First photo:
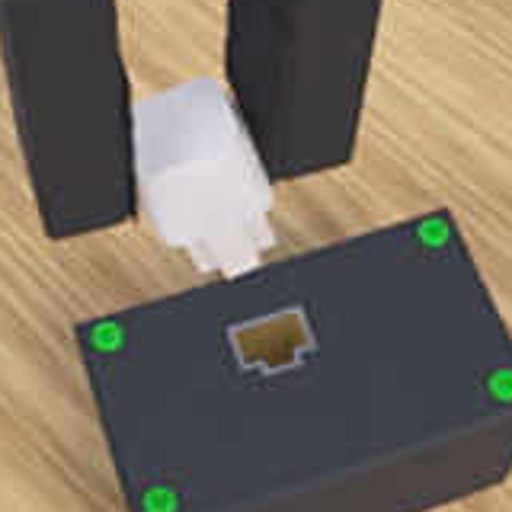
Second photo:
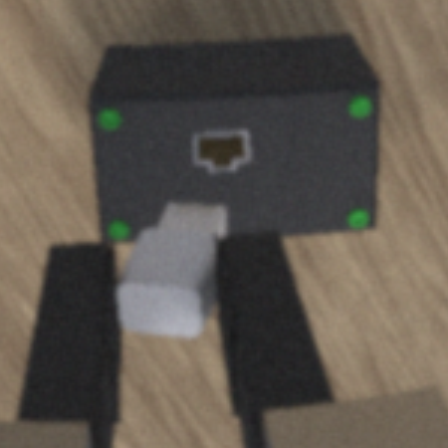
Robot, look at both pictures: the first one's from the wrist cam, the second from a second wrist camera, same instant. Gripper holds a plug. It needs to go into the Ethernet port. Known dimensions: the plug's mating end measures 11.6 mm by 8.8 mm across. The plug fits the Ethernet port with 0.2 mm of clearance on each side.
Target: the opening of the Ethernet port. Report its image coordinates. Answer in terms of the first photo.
(271, 338)

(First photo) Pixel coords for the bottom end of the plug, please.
(232, 241)

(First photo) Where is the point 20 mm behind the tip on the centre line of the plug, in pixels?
(200, 178)

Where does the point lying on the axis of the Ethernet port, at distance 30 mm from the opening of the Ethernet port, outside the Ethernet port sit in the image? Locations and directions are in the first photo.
(269, 256)

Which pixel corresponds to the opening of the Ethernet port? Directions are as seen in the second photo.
(221, 148)

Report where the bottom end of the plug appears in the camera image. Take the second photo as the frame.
(198, 218)

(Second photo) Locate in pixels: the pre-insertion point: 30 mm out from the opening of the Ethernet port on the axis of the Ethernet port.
(223, 204)

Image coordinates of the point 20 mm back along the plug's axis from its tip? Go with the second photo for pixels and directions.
(176, 269)

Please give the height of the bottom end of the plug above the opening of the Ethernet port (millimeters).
36.8

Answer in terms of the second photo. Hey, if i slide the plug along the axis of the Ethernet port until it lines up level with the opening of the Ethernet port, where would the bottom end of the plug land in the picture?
(199, 146)

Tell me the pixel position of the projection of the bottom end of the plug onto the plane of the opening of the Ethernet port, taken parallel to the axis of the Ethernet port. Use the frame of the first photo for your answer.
(240, 344)

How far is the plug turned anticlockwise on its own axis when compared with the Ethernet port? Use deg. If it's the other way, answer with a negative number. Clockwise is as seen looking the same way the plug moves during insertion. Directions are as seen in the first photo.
0

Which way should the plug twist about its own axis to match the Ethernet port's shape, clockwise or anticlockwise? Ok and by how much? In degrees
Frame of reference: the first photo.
0°

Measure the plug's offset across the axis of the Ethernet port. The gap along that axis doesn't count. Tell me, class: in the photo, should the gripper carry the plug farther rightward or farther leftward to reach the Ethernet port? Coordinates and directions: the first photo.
It should carry it farther rightward.

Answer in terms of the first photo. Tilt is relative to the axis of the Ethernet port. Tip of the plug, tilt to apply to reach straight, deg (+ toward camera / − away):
3°

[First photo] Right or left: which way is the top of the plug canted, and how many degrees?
Left, 10 degrees
